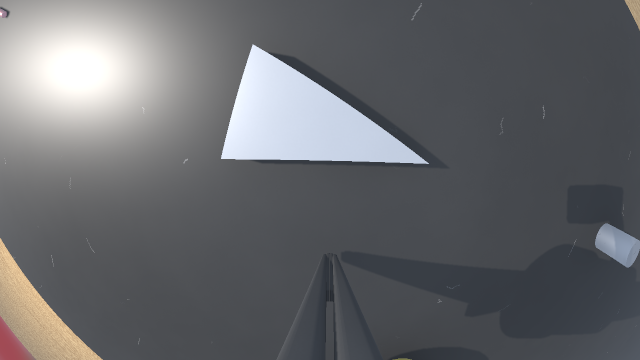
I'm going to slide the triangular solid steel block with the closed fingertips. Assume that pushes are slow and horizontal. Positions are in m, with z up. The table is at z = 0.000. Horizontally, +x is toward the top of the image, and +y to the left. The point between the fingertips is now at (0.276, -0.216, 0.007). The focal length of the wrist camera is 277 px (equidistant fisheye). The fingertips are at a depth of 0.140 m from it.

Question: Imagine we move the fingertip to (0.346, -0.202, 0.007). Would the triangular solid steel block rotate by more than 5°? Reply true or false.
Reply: false

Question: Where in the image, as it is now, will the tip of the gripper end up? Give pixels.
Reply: (300, 121)

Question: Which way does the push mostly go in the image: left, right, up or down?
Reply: up

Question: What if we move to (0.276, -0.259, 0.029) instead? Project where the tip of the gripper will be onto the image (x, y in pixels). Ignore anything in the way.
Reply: (421, 277)
